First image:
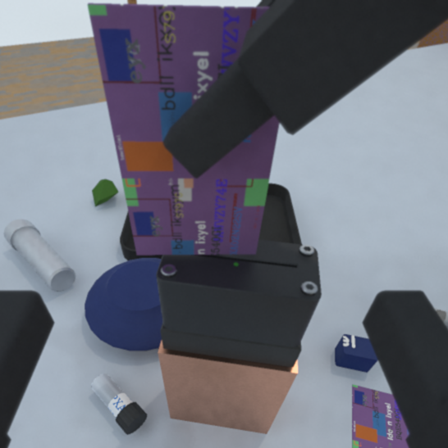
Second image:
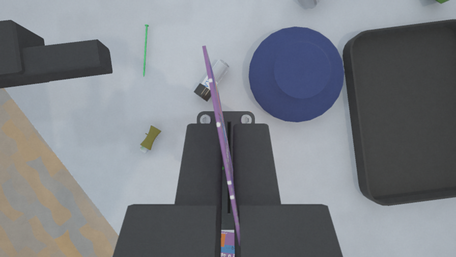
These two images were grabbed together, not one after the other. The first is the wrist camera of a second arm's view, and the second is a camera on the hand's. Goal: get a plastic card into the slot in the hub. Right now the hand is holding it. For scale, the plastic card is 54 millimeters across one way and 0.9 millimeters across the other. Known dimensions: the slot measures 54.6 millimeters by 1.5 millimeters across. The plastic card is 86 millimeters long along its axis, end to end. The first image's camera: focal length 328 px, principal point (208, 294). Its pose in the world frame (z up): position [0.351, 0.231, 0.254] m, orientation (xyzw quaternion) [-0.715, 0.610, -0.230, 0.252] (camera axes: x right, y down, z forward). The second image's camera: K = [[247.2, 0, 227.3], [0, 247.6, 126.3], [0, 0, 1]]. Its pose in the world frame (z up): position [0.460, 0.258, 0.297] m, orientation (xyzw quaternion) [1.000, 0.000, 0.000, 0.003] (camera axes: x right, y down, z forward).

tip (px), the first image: (196, 254)
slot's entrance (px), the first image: (236, 258)
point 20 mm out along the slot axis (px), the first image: (241, 223)
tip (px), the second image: (226, 137)
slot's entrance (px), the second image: (229, 168)
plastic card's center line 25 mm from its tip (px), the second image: (225, 139)
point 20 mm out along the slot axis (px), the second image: (229, 174)
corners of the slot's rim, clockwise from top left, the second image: (227, 123), (230, 123), (230, 212), (227, 212)
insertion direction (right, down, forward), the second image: [0.00, -0.01, 1.00]
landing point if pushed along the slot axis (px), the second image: (226, 137)
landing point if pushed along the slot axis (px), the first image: (196, 256)
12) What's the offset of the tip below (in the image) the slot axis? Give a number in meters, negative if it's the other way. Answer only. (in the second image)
-0.018
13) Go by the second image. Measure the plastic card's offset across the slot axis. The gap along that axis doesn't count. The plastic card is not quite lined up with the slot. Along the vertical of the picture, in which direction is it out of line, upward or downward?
Upward
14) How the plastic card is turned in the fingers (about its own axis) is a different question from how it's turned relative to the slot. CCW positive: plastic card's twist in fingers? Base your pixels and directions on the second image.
+11°
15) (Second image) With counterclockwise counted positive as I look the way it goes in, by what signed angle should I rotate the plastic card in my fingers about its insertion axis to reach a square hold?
-11°
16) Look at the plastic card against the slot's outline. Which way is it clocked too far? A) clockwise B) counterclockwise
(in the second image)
B
